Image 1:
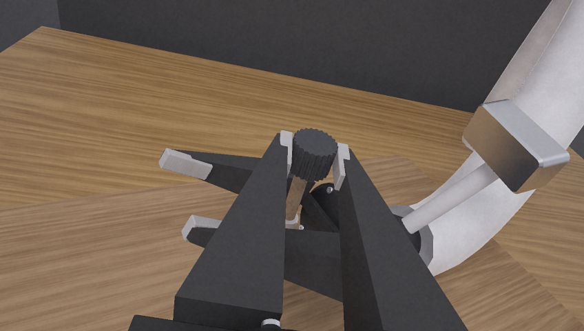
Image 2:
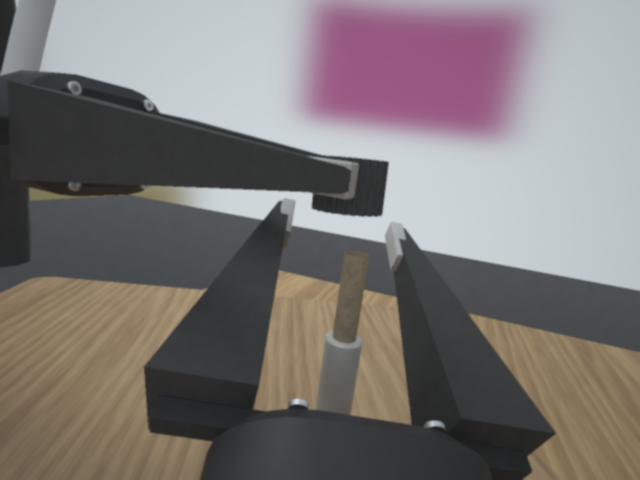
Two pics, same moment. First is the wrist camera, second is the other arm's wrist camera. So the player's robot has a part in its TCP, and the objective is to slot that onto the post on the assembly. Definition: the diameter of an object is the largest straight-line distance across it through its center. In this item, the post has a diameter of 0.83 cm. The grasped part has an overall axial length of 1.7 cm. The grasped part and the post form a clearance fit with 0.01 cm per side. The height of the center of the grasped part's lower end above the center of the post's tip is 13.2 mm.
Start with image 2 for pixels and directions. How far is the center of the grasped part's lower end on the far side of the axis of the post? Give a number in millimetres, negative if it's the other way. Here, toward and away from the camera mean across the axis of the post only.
+1

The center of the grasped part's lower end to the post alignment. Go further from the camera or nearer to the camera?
Nearer

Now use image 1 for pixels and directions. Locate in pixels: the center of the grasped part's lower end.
[307, 166]

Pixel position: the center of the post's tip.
[300, 178]

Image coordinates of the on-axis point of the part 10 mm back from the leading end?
[312, 152]

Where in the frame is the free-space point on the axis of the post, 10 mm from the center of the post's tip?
[305, 165]

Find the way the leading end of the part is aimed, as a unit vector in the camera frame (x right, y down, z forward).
[-0.23, 0.75, 0.62]

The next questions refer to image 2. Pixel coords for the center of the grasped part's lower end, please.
[346, 211]

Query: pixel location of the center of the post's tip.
[357, 253]

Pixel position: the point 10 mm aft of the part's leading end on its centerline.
[349, 180]

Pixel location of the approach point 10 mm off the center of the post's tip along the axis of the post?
[361, 223]

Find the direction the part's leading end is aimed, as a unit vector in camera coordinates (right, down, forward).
[-0.09, 0.98, 0.19]

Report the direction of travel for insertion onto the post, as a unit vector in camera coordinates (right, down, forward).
[-0.13, 0.97, 0.20]

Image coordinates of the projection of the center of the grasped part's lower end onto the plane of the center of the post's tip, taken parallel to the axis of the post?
[341, 250]

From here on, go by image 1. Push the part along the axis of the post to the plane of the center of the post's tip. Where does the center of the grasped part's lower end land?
[301, 185]
